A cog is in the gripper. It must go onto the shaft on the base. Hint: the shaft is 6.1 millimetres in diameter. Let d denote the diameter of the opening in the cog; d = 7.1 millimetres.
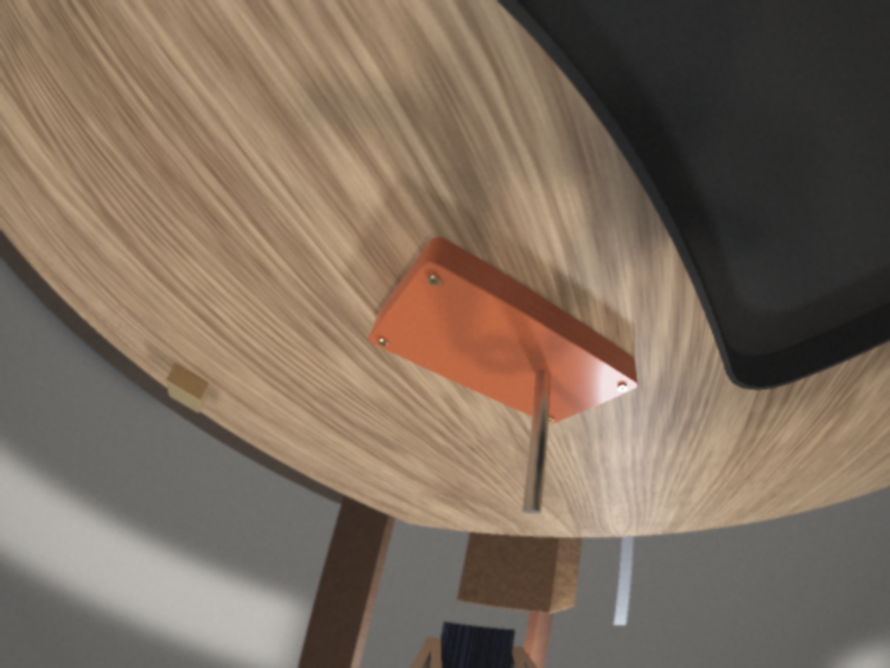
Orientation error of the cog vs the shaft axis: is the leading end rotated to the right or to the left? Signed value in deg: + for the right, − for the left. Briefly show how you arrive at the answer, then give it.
Leading end at [479, 626]
10 mm back along its center line: [474, 657]
If it were straight, that would be at [473, 656]
The difference has a component of 1.3 px to the right
At about 3.53 px/mm, that's 1.3 / 3.53 = 0.4 mm
Its tail end leans asin(0.4 / 10) = 2° that way, so its leading end points to the left
Answer: -2
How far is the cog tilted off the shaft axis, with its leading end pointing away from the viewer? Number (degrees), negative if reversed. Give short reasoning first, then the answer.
If it were straight, the cog would be seen about 97° from end-on
It's seen about 90° from end-on
Its tail end leans 97 - 90 = 7° toward the viewer, so its leading end points away from the viewer
Answer: 7
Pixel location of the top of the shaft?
[531, 511]
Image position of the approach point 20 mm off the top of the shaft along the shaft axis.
[523, 573]
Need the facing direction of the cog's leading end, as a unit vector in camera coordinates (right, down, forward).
[0.17, -0.70, 0.69]
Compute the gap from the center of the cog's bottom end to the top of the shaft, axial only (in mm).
38.0
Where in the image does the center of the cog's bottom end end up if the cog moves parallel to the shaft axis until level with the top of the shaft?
[500, 507]
